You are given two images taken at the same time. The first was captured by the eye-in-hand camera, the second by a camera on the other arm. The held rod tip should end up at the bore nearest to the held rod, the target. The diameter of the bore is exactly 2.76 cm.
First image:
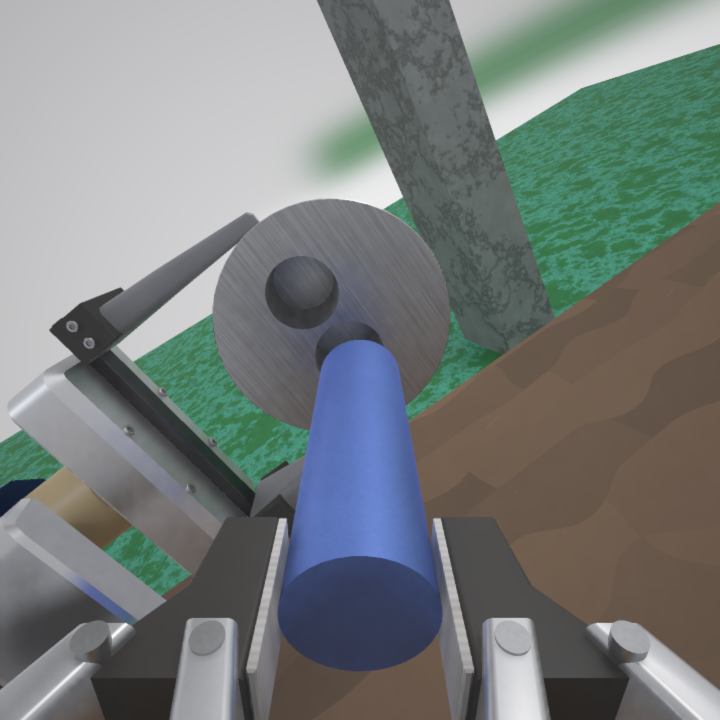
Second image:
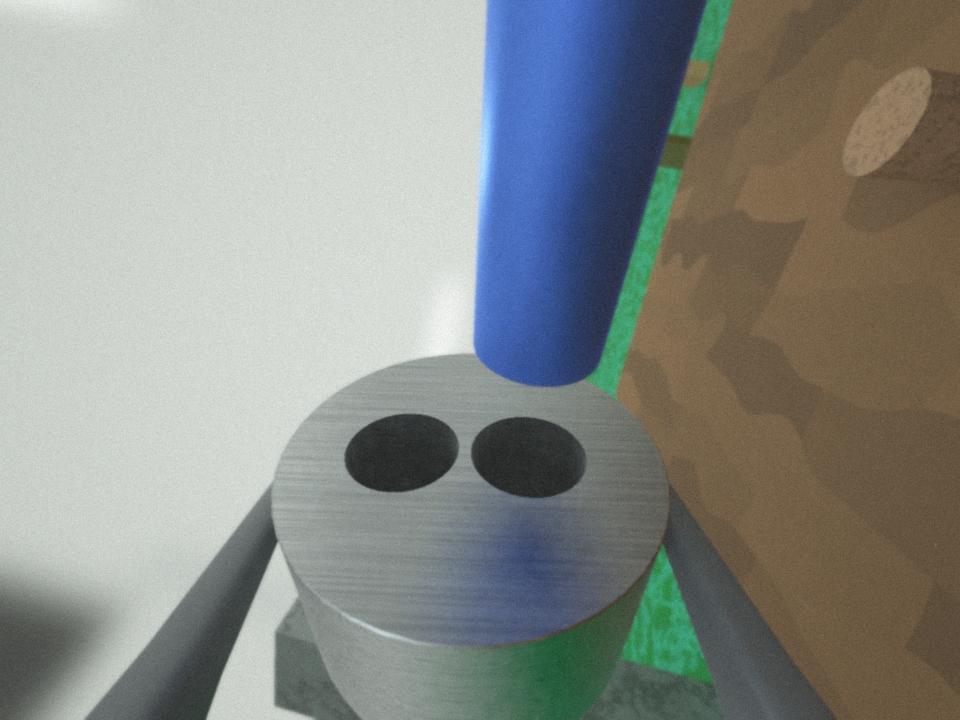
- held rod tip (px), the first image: (360, 376)
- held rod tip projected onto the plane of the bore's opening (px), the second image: (527, 448)
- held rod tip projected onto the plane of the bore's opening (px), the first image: (352, 352)

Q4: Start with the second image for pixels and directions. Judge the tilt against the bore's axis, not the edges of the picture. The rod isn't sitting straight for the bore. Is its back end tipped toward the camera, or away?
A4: Toward

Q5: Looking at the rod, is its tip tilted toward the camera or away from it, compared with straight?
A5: away
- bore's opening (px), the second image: (527, 452)
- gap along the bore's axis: 29.0 mm
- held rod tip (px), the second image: (536, 343)

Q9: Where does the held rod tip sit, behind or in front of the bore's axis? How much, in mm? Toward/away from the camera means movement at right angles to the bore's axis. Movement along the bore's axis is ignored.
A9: behind, 1.3 mm

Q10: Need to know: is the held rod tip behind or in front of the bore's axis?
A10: behind
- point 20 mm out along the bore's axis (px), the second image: (534, 383)

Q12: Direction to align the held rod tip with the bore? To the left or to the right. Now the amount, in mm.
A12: right, 0.3 mm
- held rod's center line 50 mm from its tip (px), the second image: (586, 36)
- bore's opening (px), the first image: (350, 355)
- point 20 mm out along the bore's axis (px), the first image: (354, 370)

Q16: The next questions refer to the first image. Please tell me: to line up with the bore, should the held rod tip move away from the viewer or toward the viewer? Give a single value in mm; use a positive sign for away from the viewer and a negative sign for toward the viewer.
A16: 0.6

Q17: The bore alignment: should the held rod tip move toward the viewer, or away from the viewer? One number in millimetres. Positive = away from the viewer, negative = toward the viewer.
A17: 0.6
